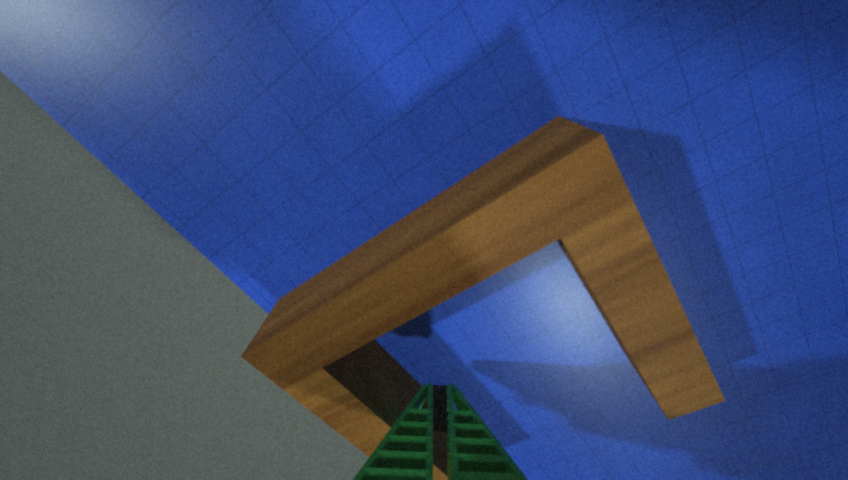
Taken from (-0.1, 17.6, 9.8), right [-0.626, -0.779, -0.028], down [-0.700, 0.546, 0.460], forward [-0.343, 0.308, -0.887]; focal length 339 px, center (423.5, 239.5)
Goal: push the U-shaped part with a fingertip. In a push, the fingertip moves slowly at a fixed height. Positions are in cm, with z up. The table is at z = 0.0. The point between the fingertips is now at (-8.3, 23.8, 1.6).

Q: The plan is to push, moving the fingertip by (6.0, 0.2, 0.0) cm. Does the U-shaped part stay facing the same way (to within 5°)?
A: No.
